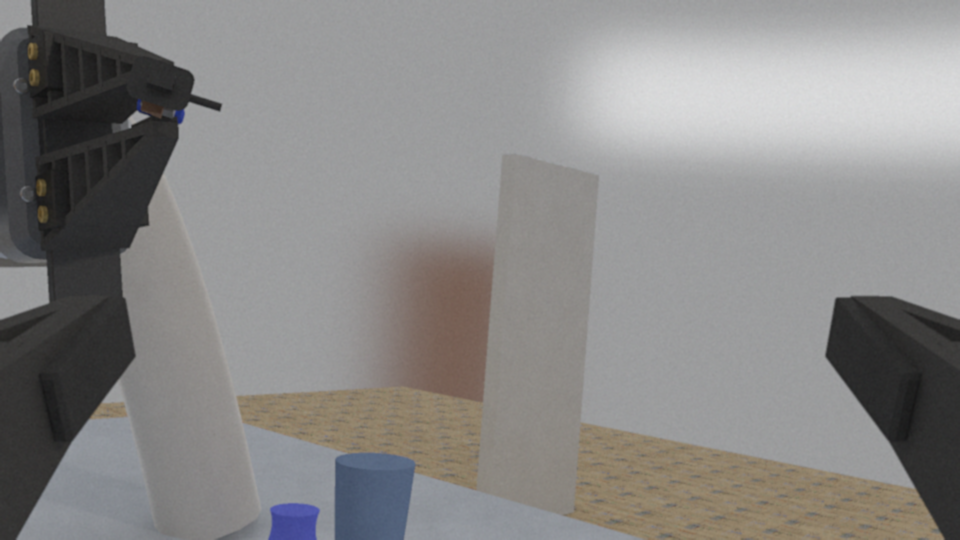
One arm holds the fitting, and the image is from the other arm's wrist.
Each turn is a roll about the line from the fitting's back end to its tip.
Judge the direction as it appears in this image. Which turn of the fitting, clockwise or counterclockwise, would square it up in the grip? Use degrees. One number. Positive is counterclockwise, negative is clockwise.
+18
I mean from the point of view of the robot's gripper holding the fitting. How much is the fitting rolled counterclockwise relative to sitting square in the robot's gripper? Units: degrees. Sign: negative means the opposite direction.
+18
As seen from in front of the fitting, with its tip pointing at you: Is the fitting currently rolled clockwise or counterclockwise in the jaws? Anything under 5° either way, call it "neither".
Clockwise
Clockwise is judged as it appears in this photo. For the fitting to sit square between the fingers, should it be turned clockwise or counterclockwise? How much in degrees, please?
Counterclockwise, 18°
